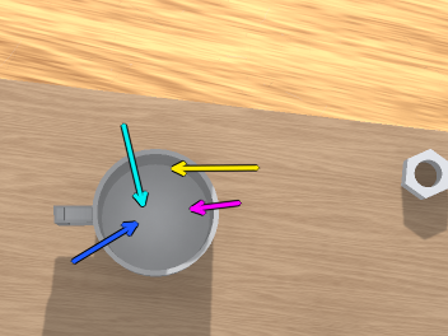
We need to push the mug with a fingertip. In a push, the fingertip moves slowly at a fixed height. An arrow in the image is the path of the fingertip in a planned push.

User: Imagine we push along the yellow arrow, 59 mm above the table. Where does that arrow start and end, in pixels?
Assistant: From (256, 167) to (173, 168)

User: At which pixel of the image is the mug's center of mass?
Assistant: (147, 216)

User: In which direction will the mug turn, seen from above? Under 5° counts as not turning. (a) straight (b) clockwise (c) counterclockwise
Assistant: c
